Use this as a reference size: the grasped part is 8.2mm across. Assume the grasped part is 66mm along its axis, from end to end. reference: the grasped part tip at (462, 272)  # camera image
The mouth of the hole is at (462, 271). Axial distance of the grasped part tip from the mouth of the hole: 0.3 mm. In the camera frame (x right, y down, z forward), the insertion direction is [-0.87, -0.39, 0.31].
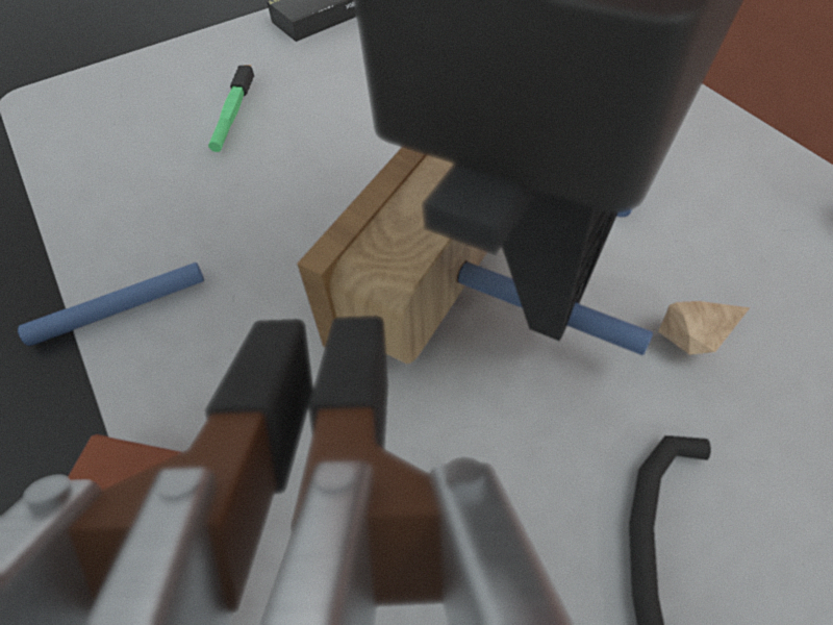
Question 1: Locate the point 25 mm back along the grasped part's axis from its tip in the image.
(528, 297)
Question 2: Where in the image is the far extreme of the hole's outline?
(465, 273)
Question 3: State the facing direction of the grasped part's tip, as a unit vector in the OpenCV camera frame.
[-0.86, -0.37, 0.34]
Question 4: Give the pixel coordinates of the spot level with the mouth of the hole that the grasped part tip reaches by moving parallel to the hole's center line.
(462, 271)
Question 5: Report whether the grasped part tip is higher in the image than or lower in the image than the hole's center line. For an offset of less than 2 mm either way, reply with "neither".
neither
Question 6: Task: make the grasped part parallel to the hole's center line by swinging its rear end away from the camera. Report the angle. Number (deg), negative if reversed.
+2
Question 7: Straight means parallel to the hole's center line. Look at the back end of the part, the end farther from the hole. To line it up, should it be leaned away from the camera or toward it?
Away
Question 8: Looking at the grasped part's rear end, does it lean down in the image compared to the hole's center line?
no
